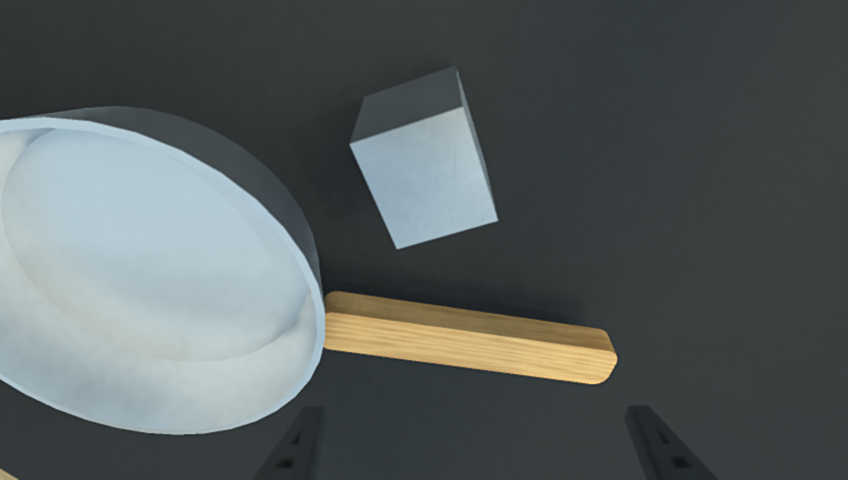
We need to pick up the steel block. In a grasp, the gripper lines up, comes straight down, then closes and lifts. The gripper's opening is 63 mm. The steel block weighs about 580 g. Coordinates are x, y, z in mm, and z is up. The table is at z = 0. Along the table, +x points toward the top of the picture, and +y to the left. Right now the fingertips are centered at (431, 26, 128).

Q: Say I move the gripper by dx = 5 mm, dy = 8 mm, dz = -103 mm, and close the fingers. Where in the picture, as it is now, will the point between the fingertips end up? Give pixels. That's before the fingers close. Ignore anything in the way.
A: (431, 173)

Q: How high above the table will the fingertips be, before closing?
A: 25 mm

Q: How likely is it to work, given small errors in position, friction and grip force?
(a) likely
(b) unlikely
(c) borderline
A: a
